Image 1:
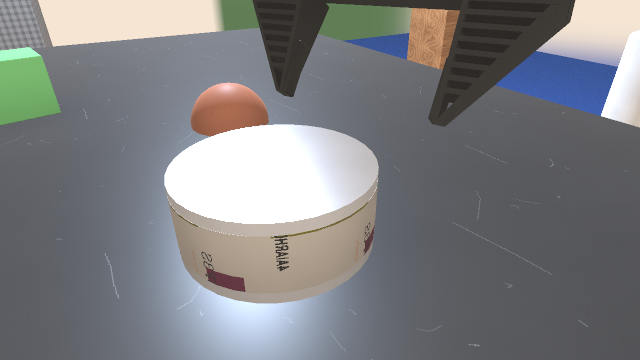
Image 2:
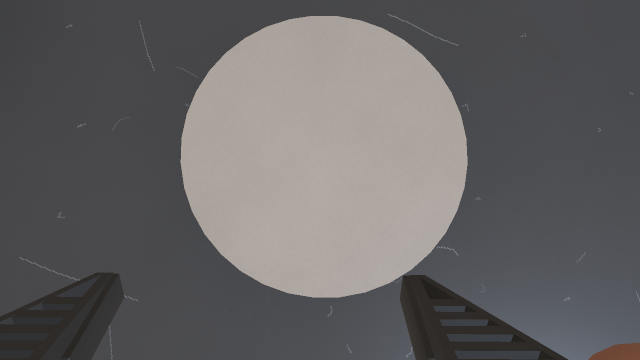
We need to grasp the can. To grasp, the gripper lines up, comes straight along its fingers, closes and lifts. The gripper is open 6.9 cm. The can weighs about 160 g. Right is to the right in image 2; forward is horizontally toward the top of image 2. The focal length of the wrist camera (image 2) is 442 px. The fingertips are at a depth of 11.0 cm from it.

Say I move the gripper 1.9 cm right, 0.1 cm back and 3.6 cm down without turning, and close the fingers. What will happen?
A finger catches its edge, and pushes it aside.

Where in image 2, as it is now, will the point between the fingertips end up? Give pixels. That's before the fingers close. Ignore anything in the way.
[331, 276]
